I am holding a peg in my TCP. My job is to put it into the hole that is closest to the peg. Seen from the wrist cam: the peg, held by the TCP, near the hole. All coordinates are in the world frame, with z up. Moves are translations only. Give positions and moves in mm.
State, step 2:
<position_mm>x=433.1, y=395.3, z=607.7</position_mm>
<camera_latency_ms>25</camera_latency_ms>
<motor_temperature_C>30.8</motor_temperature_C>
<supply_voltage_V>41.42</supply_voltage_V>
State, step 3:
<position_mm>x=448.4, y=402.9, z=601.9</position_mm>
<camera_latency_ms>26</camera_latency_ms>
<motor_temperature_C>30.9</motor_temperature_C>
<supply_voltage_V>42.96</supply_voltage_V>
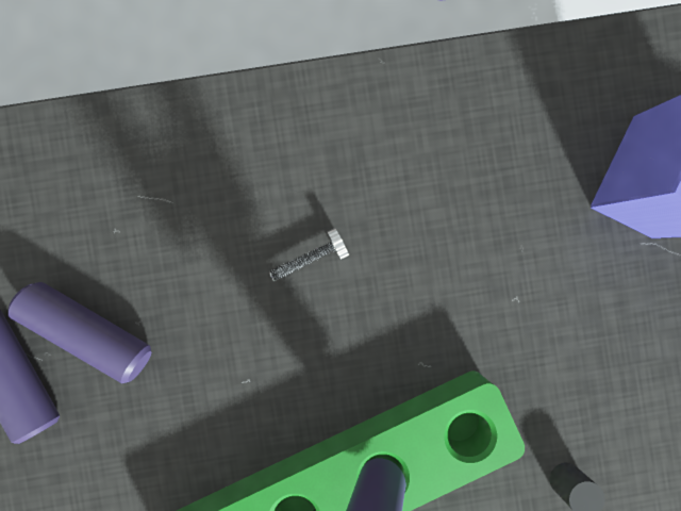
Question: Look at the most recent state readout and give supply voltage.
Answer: 42.96 V
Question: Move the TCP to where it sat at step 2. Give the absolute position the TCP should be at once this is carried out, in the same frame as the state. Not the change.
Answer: x=433.1, y=395.3, z=607.7
